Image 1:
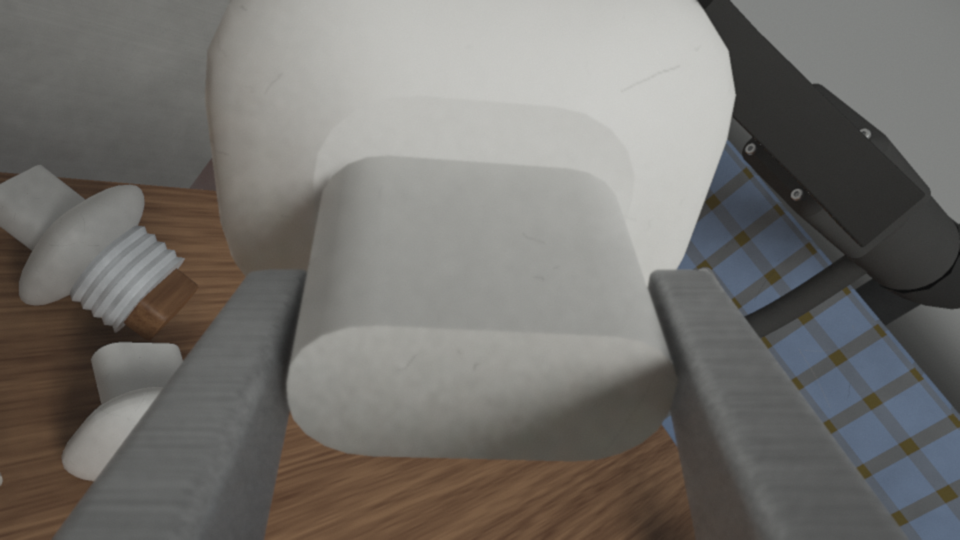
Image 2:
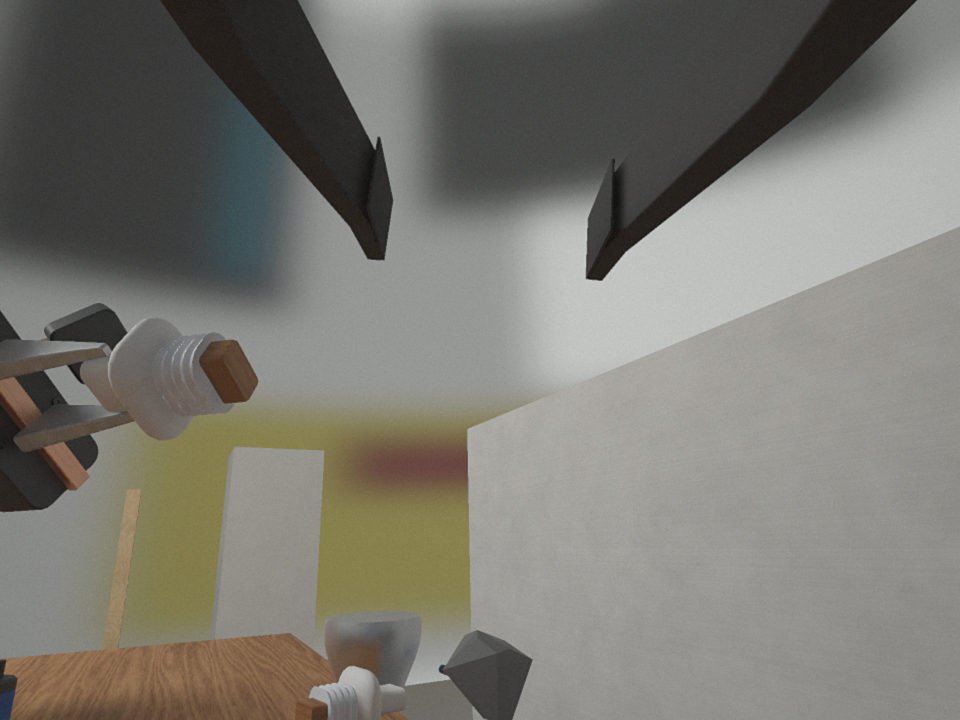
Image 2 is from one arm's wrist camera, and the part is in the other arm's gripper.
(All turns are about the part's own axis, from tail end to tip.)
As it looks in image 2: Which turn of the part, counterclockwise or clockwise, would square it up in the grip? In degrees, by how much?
Clockwise, 7°

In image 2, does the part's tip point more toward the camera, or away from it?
Toward

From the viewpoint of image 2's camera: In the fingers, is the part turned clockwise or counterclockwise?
Counterclockwise

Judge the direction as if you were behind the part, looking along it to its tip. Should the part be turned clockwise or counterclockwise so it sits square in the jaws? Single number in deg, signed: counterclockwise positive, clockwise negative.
7
